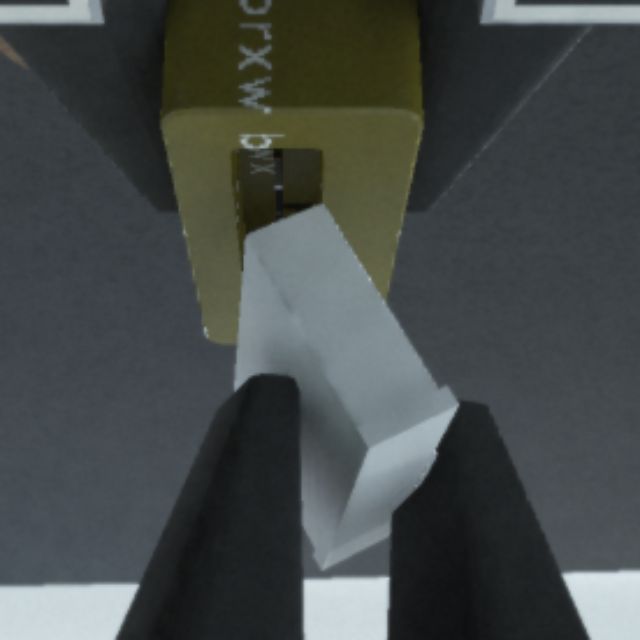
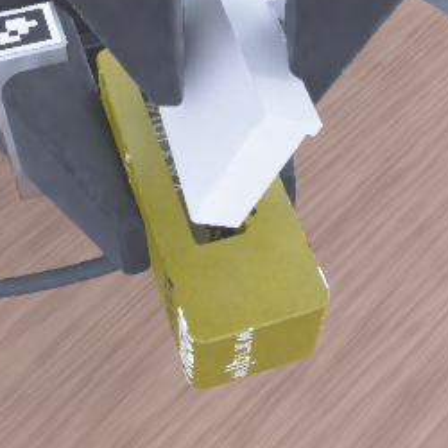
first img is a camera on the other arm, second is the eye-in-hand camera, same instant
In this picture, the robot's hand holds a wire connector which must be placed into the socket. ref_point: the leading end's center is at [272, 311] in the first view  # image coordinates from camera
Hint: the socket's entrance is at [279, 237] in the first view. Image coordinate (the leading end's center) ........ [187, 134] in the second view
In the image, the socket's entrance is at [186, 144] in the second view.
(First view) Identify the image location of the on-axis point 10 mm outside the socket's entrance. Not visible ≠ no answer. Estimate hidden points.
[278, 324]
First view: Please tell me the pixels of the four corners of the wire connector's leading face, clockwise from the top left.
[244, 232], [324, 199], [293, 369], [232, 396]
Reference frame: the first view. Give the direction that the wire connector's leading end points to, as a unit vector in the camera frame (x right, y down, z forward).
[-0.47, -0.80, 0.39]
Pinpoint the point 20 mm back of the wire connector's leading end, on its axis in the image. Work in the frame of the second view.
[242, 43]
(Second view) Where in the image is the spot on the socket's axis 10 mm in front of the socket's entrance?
[185, 109]
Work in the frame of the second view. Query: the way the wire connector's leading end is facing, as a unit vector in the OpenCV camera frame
[-0.44, 0.67, 0.60]
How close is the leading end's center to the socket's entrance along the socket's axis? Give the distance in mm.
7.4 mm
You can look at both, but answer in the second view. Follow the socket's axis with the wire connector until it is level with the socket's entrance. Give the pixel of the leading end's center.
[187, 159]
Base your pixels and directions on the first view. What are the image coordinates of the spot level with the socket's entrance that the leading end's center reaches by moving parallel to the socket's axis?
[272, 249]
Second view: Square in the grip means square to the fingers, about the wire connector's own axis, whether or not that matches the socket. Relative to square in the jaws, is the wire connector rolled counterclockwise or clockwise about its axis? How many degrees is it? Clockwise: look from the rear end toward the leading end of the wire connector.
Counterclockwise, 17 deg
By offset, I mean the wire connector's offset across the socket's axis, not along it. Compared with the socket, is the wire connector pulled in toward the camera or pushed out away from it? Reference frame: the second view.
Pulled in
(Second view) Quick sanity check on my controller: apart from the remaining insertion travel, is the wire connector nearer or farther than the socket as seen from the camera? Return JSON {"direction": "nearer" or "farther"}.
{"direction": "nearer"}
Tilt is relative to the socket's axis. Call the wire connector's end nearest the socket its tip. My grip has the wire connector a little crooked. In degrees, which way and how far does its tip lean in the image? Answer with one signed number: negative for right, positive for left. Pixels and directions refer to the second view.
25°
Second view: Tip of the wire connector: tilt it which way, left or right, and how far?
25° to the right
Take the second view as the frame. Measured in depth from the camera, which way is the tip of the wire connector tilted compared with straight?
Toward the camera
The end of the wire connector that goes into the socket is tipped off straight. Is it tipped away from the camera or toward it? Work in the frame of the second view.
toward
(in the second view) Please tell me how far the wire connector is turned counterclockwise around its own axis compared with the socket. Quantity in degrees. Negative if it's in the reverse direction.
-6
